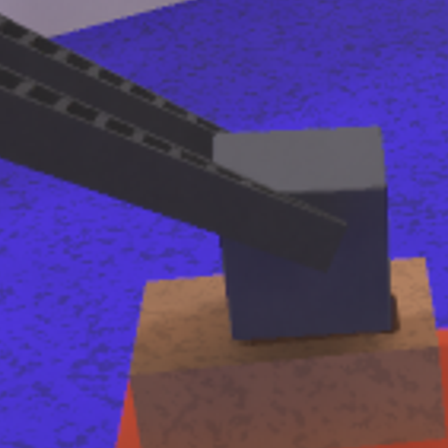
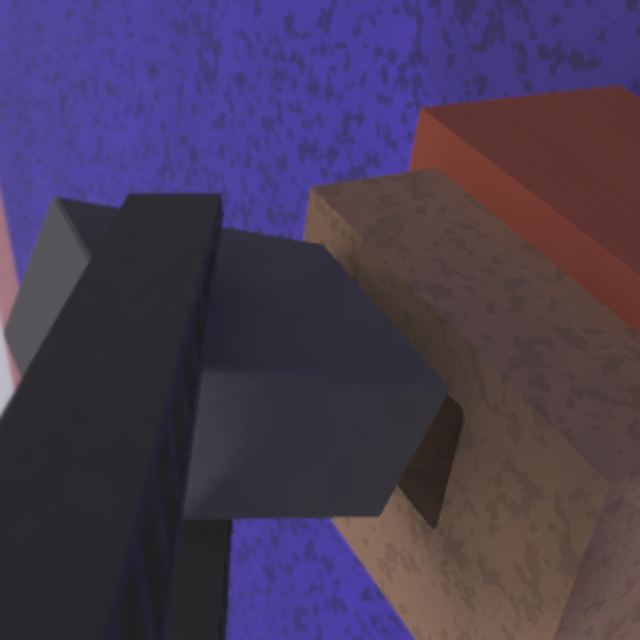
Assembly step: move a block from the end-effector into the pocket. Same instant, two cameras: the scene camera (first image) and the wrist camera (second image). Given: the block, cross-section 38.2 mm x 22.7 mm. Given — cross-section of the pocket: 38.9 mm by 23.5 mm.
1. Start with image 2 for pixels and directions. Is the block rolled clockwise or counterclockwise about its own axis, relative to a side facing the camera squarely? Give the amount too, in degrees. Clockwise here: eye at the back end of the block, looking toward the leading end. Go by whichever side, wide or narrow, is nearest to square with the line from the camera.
clockwise, 33°

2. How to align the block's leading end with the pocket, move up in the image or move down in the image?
down

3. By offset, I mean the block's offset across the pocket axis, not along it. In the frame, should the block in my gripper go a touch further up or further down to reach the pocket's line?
down

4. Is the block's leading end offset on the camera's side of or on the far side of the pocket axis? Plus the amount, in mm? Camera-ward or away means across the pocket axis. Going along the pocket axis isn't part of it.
camera's side, 5.8 mm

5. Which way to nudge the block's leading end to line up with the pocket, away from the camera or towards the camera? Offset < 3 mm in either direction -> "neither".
away

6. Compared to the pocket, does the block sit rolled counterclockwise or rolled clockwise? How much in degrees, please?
0°

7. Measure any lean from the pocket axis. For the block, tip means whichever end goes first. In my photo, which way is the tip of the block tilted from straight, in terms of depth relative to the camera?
Away from the camera

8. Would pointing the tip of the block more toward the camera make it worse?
No

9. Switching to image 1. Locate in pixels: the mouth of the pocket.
(319, 319)

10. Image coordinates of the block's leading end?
(311, 304)

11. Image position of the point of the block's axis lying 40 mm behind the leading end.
(300, 175)

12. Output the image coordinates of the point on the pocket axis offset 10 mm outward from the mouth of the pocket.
(315, 282)

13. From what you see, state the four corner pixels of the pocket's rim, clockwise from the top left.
(242, 307), (395, 293), (400, 332), (239, 347)

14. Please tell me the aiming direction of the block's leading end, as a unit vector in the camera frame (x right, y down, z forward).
[-0.04, 0.70, 0.71]

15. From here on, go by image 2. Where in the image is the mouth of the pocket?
(379, 392)

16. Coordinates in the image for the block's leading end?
(349, 372)

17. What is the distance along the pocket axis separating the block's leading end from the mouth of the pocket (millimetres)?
7.4 mm

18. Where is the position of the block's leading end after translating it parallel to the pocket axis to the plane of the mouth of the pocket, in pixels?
(391, 362)

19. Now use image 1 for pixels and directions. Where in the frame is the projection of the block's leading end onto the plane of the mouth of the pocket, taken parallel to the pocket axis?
(314, 331)
